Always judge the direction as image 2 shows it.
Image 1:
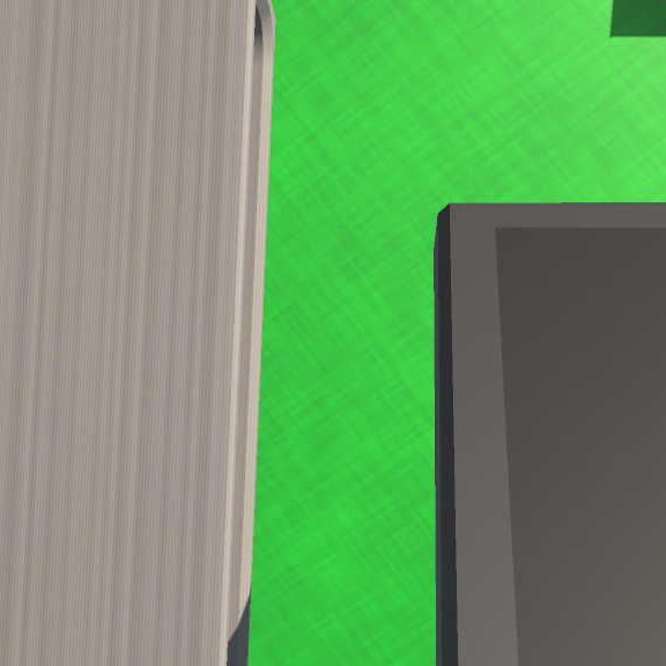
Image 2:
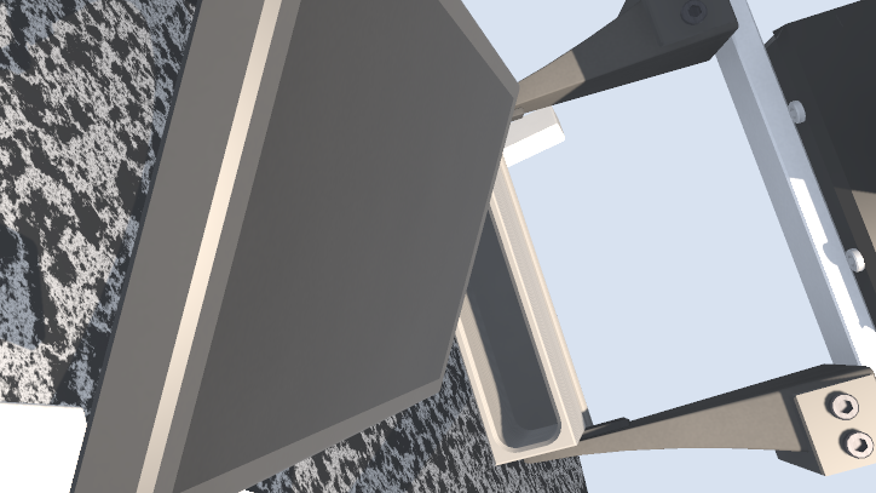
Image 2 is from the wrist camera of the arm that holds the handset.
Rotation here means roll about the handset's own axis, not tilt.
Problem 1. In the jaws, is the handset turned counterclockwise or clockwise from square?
Clockwise
